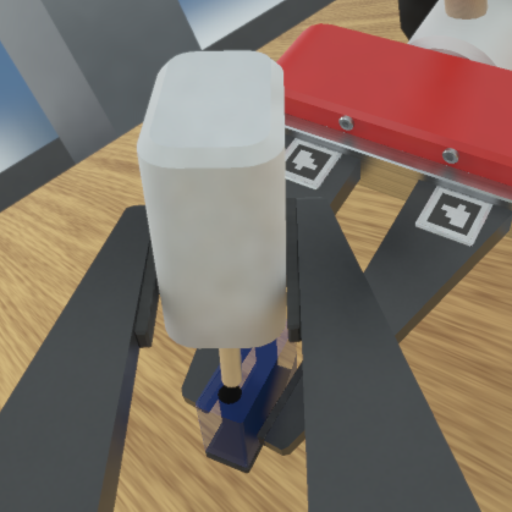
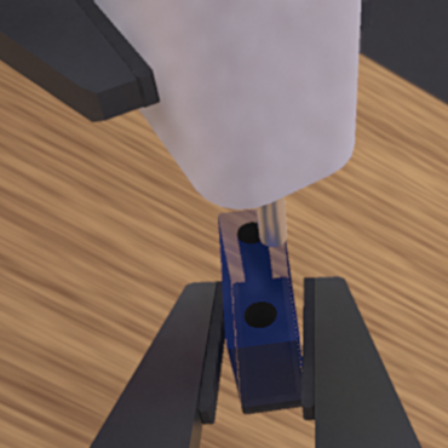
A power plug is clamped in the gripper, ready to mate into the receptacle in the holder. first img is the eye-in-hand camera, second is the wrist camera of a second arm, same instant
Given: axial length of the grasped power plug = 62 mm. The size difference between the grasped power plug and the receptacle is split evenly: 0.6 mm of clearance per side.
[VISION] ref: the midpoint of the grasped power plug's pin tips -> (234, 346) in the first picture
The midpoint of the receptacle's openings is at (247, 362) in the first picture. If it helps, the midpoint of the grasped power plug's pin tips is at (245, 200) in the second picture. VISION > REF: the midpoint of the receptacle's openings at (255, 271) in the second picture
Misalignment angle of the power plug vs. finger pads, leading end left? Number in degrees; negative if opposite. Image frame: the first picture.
+2

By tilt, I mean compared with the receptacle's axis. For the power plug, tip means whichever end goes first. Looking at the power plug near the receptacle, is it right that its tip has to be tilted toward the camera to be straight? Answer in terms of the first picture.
No

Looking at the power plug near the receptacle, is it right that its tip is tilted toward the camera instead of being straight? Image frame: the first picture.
Yes

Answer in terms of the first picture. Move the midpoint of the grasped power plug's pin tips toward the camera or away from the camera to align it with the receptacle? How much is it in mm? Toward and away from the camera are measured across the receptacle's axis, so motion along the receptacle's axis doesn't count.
4 mm away

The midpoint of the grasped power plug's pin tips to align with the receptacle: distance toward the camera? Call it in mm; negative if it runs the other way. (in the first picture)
-4

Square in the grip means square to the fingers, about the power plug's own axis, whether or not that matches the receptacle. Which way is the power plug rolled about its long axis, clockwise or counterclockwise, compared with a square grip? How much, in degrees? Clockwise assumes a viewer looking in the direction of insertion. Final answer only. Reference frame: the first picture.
0°

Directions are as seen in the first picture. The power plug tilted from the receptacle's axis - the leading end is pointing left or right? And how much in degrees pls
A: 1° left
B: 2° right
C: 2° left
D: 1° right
C

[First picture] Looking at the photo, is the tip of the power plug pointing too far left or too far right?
It's pointing too far left.

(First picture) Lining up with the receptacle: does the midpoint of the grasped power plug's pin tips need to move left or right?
Right

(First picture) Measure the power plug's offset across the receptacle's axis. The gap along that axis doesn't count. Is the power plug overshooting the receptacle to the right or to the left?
left

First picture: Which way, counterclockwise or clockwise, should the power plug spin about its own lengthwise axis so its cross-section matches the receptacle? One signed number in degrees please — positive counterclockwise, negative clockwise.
-25

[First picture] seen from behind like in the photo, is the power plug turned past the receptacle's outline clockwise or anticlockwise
anticlockwise
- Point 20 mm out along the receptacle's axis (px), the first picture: (241, 307)
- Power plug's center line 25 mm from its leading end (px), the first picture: (227, 261)
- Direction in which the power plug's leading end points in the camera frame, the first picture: [0.02, 0.79, 0.61]
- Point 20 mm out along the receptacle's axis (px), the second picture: (242, 188)
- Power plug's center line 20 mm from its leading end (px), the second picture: (231, 107)
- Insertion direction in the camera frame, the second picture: [0.01, 0.62, 0.78]
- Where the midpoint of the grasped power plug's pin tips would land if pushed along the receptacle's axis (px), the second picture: (252, 250)
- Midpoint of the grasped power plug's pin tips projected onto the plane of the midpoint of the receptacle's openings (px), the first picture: (238, 379)
